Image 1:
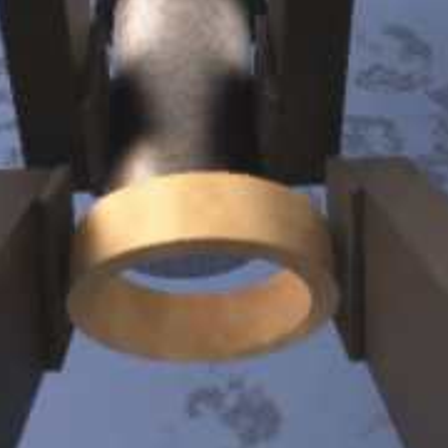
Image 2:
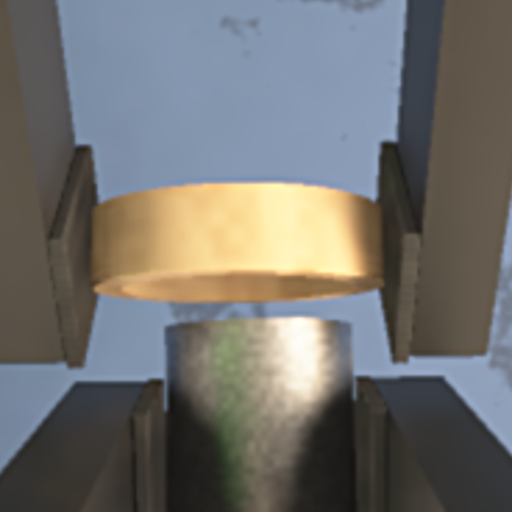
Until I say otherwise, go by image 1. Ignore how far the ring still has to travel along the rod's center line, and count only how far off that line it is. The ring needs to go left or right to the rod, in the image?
Left
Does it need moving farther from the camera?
Yes.
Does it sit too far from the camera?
No.
